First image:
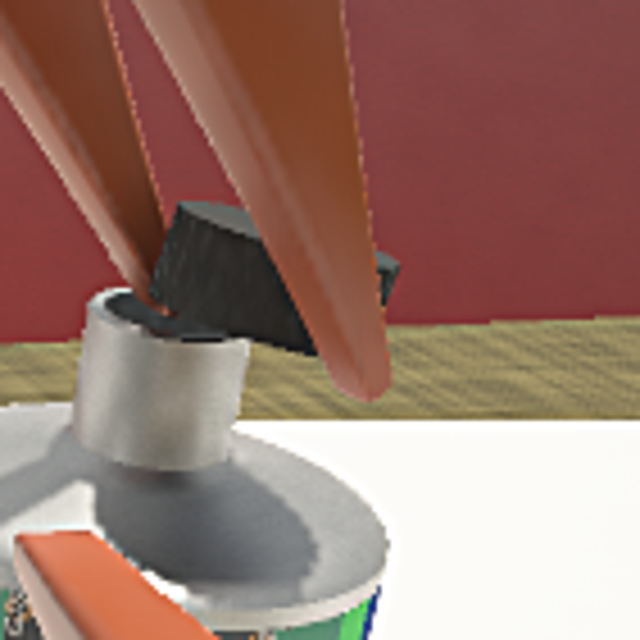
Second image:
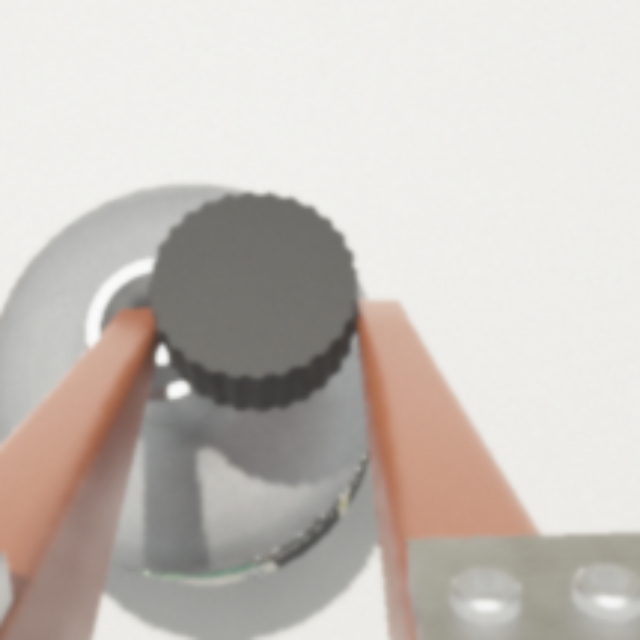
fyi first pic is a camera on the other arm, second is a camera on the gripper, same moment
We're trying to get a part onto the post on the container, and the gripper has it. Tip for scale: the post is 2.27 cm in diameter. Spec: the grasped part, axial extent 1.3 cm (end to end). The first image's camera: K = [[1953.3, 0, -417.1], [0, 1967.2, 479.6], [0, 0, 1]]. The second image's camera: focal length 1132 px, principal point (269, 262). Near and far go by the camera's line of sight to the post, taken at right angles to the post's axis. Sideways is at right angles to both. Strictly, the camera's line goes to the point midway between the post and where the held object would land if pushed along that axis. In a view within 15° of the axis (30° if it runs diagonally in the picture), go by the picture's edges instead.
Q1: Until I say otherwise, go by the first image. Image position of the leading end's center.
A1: (256, 323)
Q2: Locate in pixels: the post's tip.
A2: (171, 311)
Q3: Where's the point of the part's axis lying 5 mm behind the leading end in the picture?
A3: (268, 287)
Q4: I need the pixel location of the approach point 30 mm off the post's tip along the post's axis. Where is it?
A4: (209, 99)
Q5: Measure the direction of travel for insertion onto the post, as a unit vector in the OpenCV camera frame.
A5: [-0.05, 0.91, 0.41]
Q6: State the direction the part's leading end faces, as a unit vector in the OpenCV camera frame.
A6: [-0.23, 0.92, 0.32]
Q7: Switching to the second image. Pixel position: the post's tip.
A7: (158, 327)
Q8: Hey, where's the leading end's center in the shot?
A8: (257, 319)
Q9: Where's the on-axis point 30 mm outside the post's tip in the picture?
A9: (123, 268)
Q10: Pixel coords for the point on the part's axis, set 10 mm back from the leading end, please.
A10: (254, 288)
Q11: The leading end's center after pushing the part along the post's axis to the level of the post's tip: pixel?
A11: (259, 325)
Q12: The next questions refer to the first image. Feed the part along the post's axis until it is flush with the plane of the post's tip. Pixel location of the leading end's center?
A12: (251, 347)
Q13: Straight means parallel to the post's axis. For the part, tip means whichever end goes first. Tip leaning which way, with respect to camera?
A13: Toward the camera.
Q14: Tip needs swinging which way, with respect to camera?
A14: Away from the camera.
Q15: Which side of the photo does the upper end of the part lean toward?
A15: The right.
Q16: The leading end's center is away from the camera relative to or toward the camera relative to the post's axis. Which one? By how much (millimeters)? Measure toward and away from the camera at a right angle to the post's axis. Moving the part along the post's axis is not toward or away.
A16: toward, 10 mm
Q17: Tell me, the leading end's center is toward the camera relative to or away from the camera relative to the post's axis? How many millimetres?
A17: toward, 10 mm
